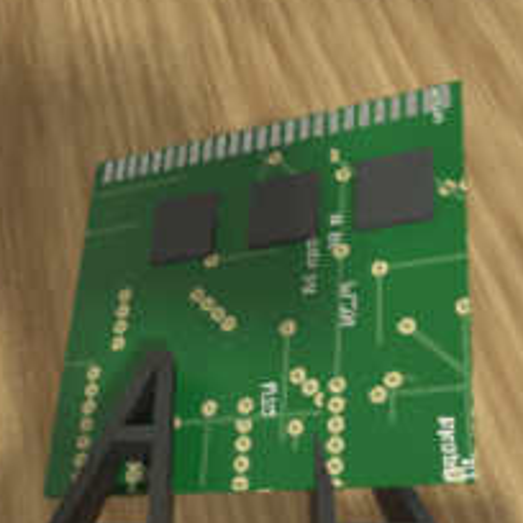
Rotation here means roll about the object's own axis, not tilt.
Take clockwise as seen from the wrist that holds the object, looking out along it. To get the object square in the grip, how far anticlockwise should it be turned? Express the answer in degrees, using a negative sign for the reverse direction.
-23.2

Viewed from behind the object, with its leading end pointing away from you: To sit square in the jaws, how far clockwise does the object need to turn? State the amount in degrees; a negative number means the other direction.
+23.2

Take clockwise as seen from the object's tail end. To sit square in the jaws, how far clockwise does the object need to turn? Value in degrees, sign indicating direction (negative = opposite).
+23.2
